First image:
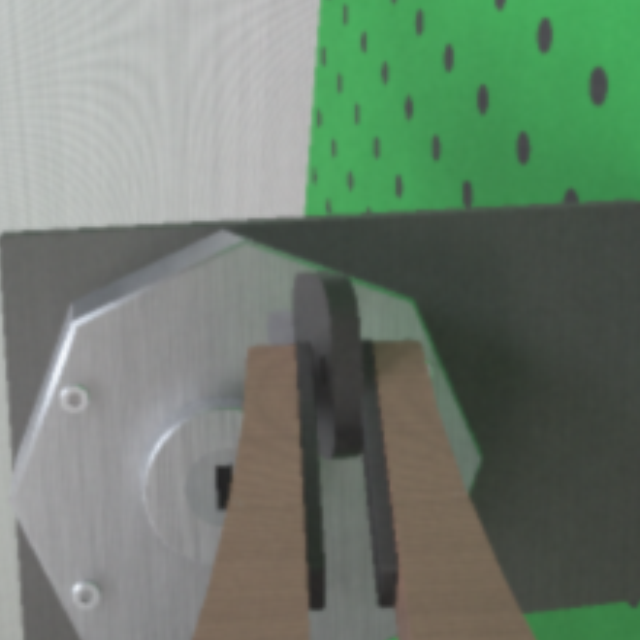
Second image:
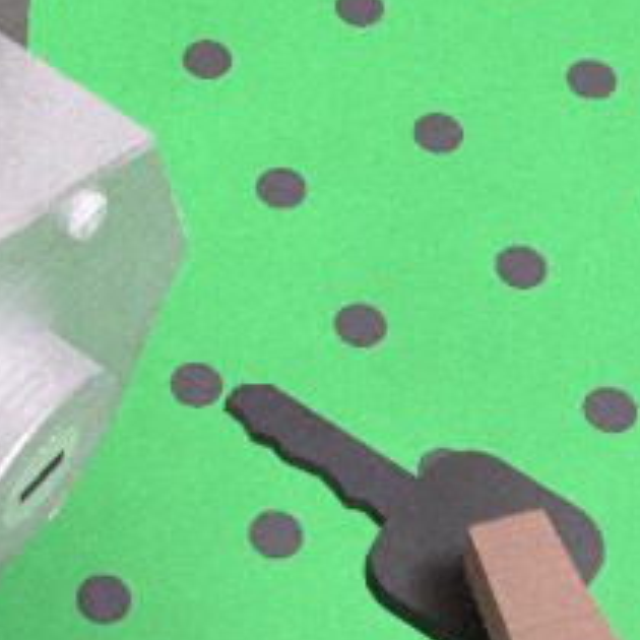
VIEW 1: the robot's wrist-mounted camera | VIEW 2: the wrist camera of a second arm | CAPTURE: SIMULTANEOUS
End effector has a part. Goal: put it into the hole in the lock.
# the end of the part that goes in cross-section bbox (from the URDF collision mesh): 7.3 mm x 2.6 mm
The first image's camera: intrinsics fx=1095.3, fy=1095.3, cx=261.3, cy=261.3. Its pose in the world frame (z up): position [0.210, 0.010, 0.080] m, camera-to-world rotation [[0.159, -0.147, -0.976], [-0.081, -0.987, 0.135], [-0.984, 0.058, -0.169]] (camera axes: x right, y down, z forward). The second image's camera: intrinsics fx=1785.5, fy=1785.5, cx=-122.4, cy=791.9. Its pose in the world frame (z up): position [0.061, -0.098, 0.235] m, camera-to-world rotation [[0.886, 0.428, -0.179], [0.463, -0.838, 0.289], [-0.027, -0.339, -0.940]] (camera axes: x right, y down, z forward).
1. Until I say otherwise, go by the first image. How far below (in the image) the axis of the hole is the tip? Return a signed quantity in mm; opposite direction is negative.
-27.2
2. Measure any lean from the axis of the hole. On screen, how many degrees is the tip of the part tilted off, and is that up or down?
2°, down
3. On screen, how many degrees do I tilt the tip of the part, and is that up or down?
2°, up
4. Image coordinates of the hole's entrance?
(224, 487)
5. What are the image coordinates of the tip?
(275, 331)
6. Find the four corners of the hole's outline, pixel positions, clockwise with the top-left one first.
(214, 465), (232, 464), (234, 509), (216, 510)
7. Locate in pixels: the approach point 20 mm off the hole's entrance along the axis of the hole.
(243, 526)
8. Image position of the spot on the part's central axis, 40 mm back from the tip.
(334, 367)
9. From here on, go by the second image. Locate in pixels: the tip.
(230, 397)
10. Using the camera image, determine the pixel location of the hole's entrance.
(41, 477)
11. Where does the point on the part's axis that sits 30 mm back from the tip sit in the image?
(444, 534)
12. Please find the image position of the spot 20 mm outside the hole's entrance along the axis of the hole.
(182, 580)
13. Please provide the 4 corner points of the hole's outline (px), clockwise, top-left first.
(63, 447), (61, 461), (18, 506), (20, 493)
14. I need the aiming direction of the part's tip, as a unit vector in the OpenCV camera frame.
[-0.78, -0.58, 0.23]
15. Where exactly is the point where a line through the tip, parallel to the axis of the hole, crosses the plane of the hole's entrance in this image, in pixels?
(179, 361)
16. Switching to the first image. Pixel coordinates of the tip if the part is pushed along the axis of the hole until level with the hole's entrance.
(266, 324)
